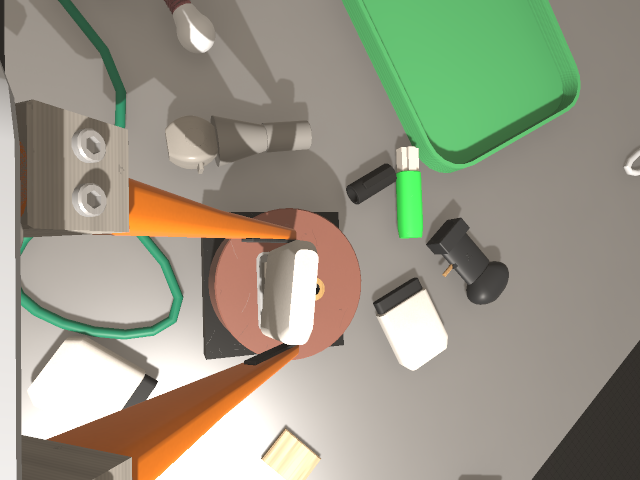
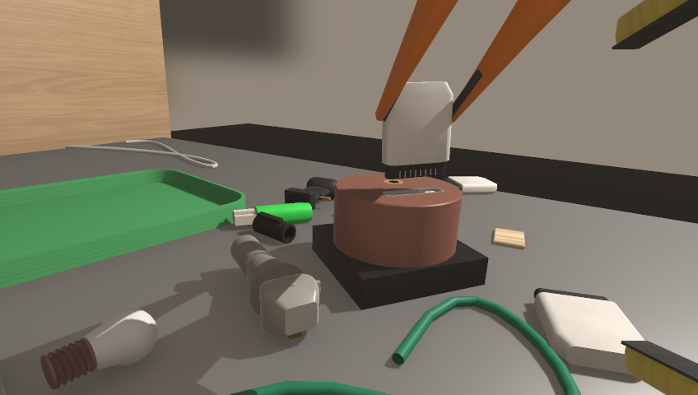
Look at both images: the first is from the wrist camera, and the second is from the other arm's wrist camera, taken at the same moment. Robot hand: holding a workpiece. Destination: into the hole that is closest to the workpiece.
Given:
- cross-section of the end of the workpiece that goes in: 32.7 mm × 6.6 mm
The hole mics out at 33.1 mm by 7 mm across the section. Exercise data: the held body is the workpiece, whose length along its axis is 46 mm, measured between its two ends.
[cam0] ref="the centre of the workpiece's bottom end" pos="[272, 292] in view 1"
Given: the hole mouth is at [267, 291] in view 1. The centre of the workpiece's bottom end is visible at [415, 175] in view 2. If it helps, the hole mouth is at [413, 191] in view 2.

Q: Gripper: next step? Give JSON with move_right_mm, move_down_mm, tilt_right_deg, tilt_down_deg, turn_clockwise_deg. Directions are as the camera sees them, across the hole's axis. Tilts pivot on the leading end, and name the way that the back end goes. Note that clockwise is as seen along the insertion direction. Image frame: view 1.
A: {"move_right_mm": 0.0, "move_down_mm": 0.0, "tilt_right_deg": 0, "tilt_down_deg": 3, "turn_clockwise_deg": -8}
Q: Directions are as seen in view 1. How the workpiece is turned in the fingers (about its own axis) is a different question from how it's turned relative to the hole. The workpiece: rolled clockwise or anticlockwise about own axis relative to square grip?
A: clockwise
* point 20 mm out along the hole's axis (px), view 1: [278, 294]
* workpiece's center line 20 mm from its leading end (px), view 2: [416, 137]
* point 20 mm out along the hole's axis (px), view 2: [417, 153]
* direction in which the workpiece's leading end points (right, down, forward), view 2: [0.01, 0.95, 0.30]
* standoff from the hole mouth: 9 mm
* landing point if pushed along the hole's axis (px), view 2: [413, 191]
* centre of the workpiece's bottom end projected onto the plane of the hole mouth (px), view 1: [267, 291]
